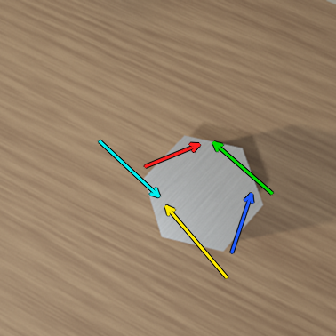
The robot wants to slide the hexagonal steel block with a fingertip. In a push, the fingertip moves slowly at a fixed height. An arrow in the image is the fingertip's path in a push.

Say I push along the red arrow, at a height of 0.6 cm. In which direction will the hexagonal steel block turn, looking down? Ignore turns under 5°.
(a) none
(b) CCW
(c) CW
c
